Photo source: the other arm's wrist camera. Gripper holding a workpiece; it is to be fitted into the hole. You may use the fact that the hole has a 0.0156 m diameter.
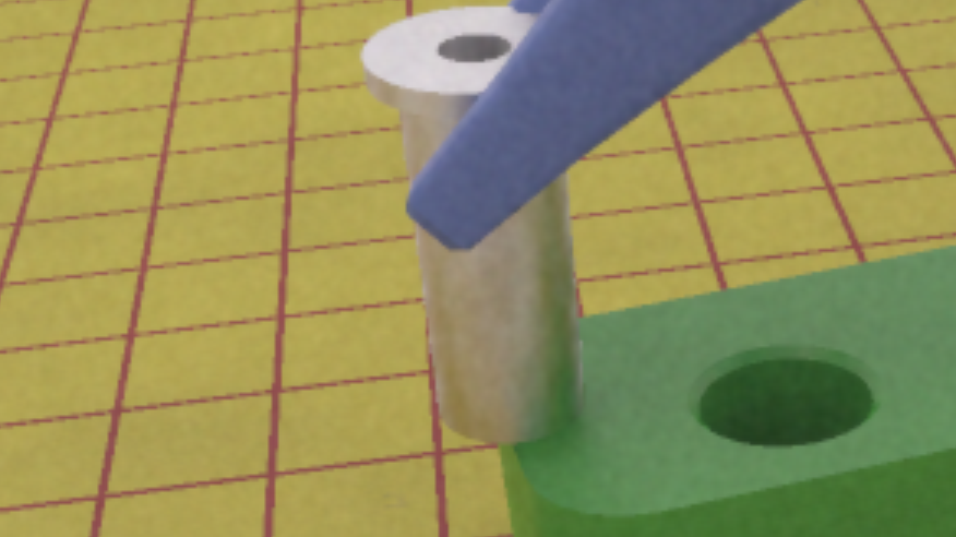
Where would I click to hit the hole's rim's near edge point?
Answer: (795, 440)
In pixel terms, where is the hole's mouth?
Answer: (785, 393)
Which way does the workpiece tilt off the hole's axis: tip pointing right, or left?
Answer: left
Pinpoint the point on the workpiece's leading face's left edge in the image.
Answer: (439, 408)
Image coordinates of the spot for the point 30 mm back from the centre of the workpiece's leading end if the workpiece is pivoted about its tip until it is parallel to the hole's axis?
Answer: (461, 73)
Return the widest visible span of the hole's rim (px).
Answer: 174 px
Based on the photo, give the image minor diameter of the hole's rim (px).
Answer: 90 px
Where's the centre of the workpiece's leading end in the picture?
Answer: (512, 403)
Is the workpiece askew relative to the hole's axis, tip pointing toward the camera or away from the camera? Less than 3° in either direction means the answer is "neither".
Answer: neither
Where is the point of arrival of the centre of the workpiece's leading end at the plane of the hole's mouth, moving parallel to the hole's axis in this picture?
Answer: (513, 416)
